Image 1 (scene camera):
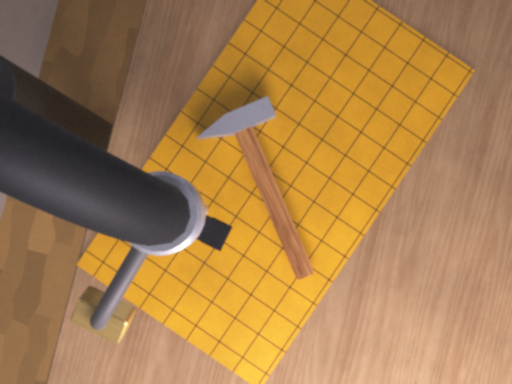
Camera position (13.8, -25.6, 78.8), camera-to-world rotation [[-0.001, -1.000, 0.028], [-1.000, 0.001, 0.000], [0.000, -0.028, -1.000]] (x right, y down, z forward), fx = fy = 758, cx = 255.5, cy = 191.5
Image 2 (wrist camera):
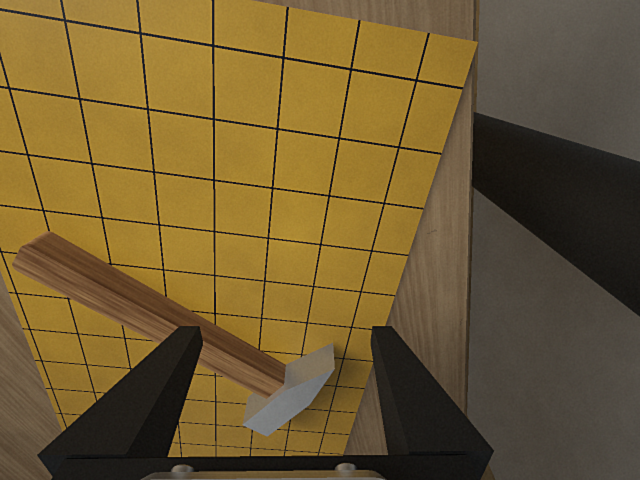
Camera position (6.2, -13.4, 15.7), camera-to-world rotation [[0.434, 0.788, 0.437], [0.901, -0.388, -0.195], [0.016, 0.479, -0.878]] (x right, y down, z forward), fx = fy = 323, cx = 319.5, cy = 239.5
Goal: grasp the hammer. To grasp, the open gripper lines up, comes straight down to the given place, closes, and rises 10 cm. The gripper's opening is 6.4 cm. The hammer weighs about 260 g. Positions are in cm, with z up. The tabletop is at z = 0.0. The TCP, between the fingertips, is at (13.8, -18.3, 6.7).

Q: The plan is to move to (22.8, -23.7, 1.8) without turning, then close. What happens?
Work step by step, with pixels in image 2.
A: Open fingertips: (237, 397) and (333, 396)
Their height above the table: 1.8 cm
Way in: clear.
The fingers overlap it by 0.3 cm from their tips.
Width at the pads: 3.2 cm
Once gripped, the pads press on it about 5° from head-on.
Weight: about 260 g
Center of mass: (273, 386), 1.4 cm horizontally from the middle of where it's gripped
The pads can hold that.
Answer: It's held firmly, and lifts cleanly.

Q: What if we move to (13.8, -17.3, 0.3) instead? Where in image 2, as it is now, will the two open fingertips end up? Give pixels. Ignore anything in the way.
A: (253, 241) and (370, 242)
